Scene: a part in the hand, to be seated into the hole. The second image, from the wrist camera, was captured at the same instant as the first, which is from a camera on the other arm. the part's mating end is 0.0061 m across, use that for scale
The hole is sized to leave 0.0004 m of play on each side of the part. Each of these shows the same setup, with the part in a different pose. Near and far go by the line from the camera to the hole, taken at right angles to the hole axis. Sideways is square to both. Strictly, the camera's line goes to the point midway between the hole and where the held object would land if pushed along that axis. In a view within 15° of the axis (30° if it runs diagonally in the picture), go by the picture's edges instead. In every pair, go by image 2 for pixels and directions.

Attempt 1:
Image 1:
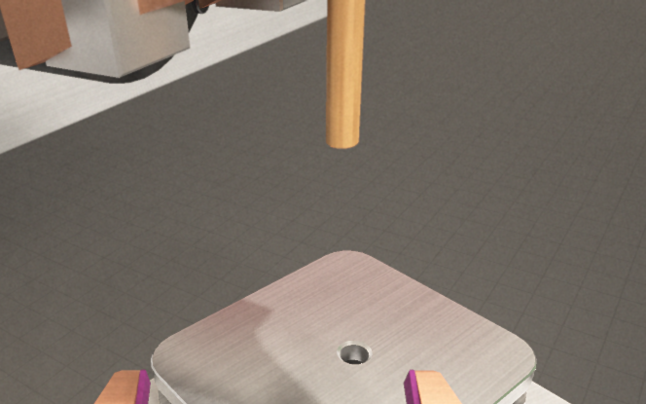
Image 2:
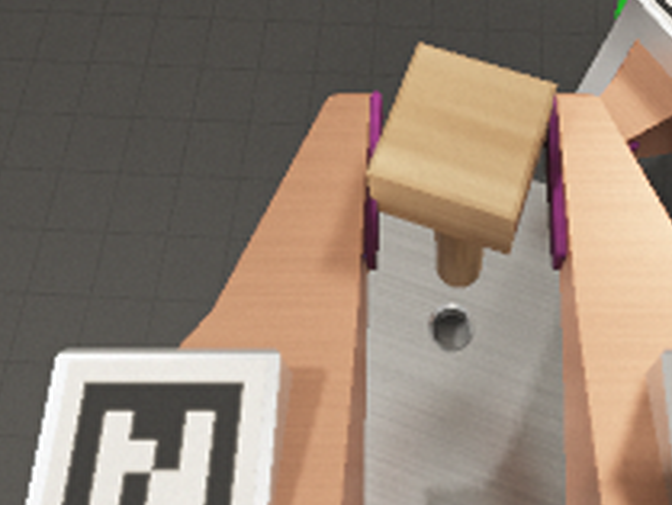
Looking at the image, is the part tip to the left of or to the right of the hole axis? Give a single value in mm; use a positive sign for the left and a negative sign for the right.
-0.6
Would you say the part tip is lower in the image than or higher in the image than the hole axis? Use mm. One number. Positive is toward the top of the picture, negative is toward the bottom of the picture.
-4.3
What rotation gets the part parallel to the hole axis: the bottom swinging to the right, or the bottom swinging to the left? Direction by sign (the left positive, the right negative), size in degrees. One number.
0
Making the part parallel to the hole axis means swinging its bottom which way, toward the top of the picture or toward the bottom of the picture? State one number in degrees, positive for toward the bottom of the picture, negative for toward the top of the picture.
0
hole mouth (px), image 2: (451, 327)
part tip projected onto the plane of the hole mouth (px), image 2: (455, 353)

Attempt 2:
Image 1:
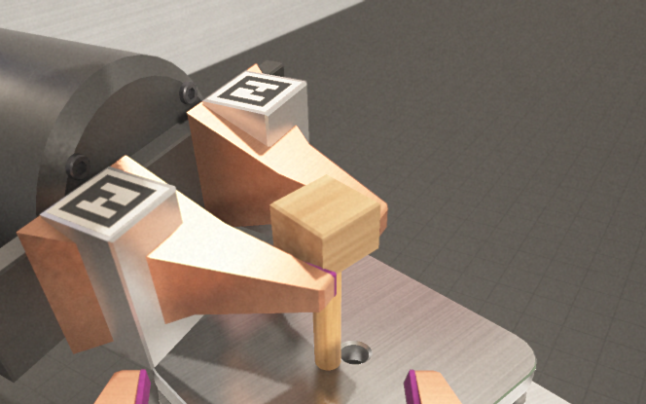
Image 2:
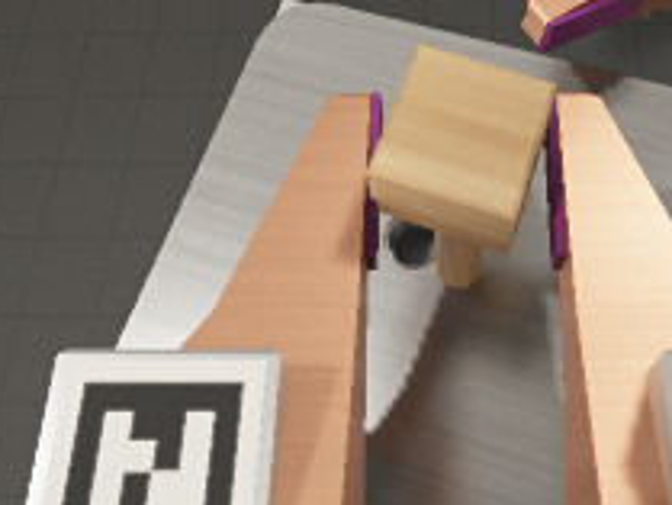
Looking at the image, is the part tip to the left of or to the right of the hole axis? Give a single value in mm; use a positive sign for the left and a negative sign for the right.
-4.1
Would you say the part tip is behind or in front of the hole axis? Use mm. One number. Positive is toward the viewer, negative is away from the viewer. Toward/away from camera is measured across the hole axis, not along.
5.9
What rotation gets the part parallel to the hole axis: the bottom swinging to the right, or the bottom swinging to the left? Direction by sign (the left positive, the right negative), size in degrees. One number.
-7
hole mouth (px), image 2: (413, 238)
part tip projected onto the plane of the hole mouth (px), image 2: (459, 266)

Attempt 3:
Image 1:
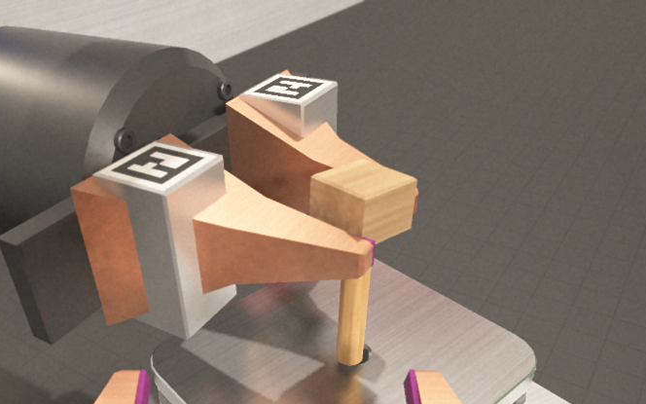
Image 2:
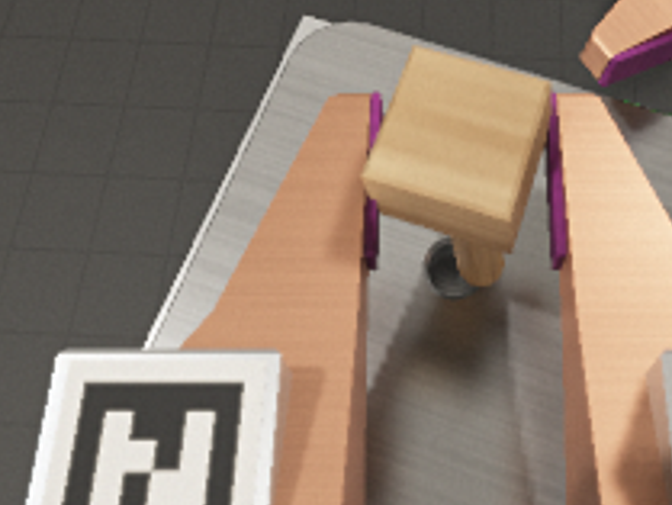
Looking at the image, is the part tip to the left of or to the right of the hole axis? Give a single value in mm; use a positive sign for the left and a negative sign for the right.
-3.5
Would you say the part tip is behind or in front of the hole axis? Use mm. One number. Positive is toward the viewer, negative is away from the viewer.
-0.5
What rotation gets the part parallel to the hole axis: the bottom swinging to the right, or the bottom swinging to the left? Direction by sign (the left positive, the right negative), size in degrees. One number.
5
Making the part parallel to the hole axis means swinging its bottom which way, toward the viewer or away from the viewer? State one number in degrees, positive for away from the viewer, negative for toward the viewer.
-1
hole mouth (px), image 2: (454, 267)
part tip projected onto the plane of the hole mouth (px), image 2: (480, 266)

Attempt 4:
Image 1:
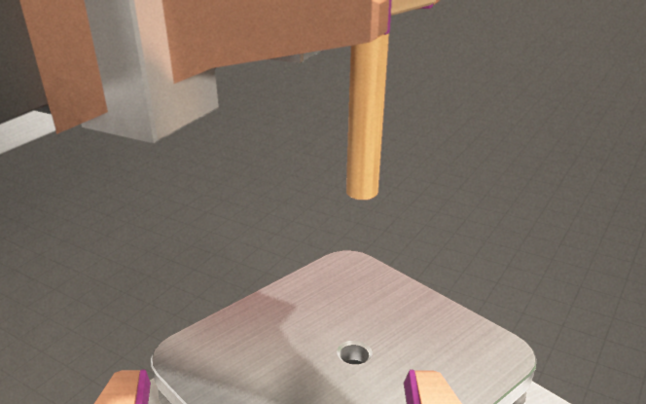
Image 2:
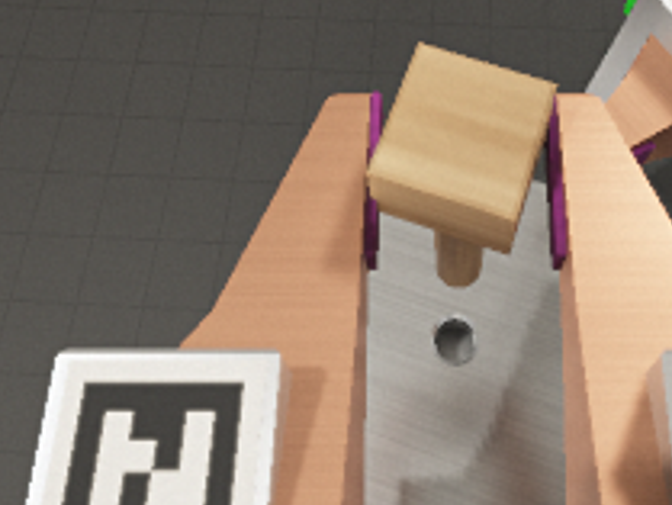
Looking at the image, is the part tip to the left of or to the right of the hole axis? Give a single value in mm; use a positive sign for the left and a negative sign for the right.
0.0
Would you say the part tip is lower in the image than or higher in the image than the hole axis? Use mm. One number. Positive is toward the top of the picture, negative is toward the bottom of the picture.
-0.1
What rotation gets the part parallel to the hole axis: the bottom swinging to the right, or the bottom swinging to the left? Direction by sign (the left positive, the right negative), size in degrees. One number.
0
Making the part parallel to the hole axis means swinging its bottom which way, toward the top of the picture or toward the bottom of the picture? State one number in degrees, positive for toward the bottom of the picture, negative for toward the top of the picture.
0
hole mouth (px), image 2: (455, 339)
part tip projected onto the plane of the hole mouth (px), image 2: (455, 340)

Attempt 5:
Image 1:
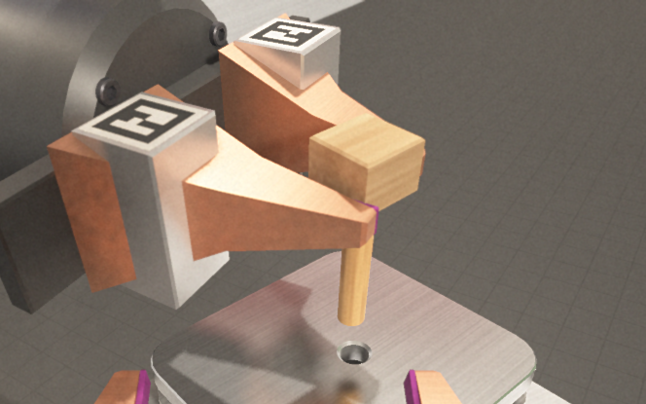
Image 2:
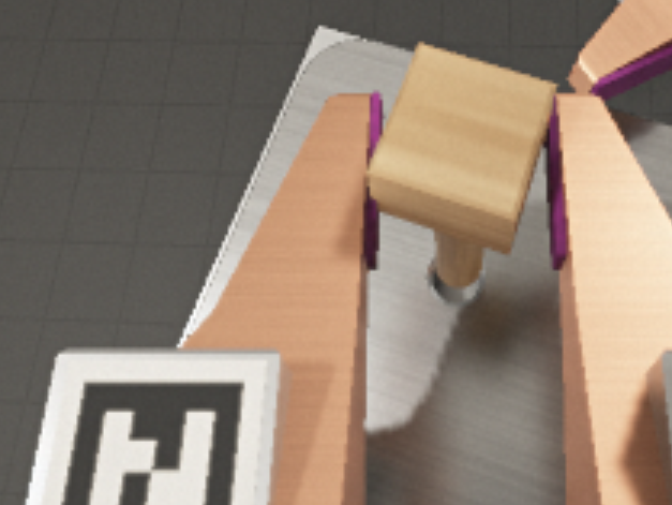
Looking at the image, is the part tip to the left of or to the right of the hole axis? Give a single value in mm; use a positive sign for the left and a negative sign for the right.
-0.9
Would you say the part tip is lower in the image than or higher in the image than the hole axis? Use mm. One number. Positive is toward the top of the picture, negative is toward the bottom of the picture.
-0.9
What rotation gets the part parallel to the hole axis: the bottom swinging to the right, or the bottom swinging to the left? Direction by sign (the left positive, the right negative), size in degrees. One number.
-4
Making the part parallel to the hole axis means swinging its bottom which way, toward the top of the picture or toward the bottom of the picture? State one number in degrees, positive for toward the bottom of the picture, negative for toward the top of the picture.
-4
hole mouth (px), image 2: (456, 276)
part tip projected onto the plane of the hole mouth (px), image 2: (462, 283)
